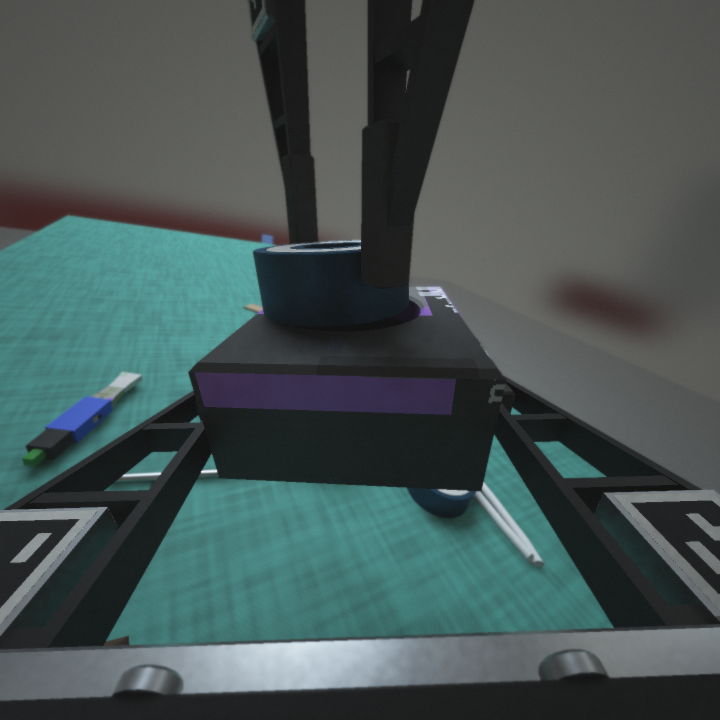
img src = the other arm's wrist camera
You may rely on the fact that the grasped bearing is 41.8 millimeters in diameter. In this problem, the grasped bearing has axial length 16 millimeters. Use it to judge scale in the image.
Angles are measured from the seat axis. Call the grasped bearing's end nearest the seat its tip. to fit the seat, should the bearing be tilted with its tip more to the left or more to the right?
left

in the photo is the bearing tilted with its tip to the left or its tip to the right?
right

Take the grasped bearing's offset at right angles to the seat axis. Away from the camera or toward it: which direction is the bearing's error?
Toward the camera.

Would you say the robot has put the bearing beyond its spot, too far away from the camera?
No

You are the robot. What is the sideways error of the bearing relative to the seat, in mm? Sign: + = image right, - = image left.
-3.6 mm

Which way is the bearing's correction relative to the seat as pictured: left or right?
Right

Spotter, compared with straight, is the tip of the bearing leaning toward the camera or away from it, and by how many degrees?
Toward the camera, 2°

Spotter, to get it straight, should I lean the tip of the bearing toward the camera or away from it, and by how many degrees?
Away from the camera, 2°

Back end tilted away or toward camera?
away
